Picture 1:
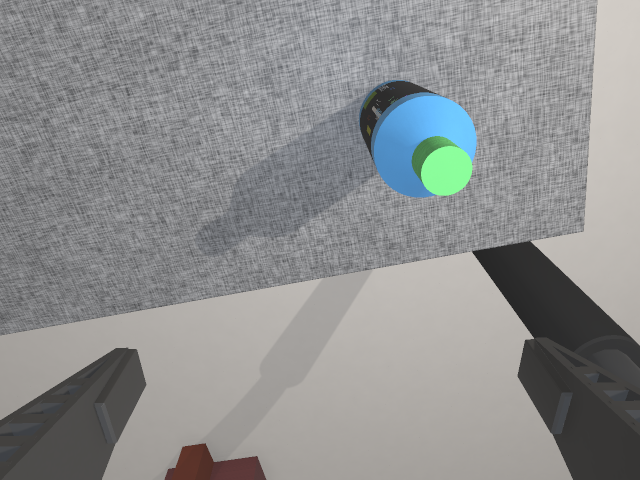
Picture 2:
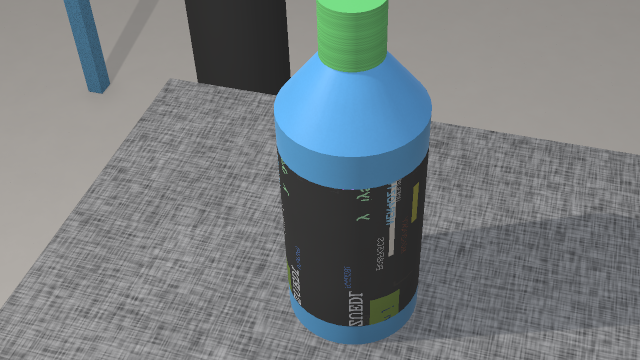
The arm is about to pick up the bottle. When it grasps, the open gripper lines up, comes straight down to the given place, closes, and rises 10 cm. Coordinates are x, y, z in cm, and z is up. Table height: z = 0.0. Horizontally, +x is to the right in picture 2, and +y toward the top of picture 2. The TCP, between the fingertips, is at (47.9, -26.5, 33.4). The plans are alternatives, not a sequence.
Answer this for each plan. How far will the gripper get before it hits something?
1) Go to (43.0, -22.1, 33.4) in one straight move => All the way
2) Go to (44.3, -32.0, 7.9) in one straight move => All the way
